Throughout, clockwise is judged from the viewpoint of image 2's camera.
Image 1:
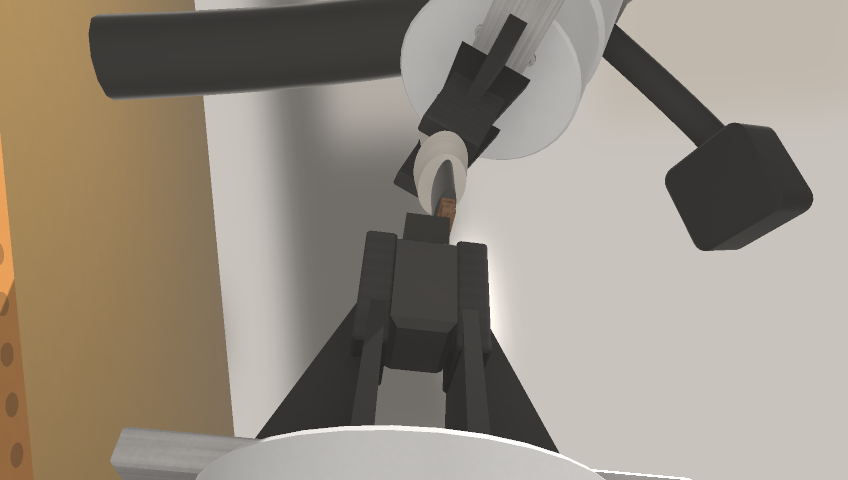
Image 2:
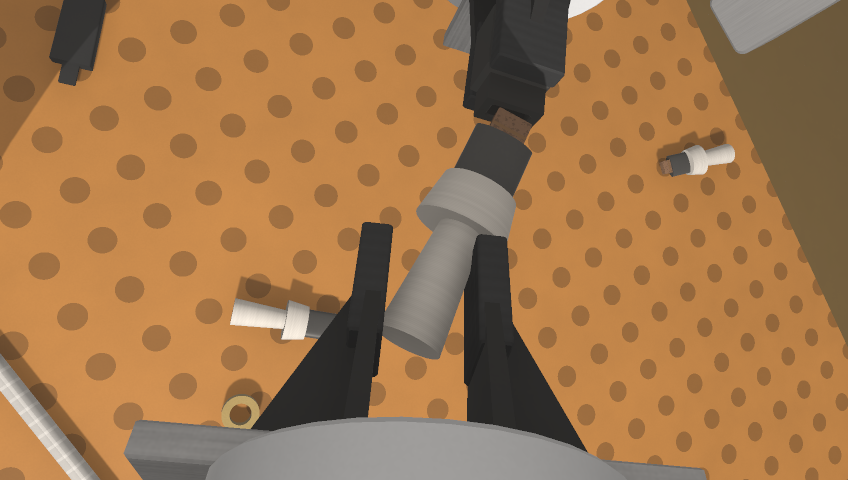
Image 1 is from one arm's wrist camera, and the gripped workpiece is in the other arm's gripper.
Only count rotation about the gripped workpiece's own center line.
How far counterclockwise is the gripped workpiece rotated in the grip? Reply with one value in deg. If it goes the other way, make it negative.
-9
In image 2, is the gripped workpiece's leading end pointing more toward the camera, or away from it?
away
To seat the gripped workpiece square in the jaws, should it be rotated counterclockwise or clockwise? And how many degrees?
9 degrees counterclockwise
